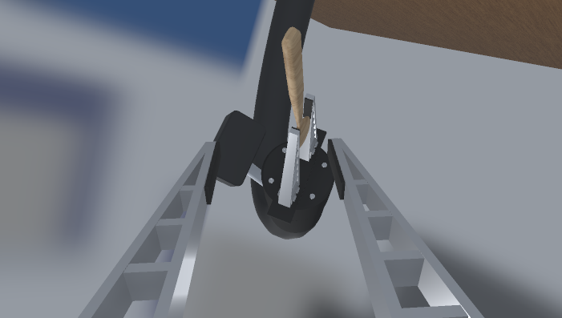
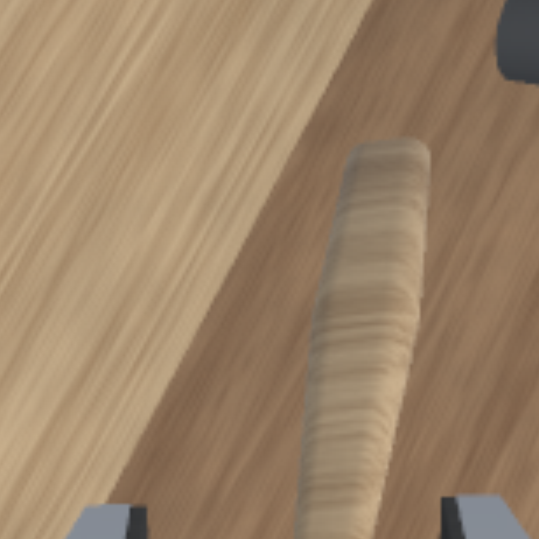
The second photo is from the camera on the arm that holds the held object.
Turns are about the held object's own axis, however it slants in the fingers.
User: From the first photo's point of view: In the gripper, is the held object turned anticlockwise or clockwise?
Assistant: Clockwise
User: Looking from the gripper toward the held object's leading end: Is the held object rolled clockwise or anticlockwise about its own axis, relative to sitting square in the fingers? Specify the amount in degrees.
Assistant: Anticlockwise, 8°
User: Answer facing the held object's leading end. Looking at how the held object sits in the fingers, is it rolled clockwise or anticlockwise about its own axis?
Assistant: Clockwise
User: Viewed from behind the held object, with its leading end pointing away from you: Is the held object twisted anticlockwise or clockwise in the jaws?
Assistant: Anticlockwise
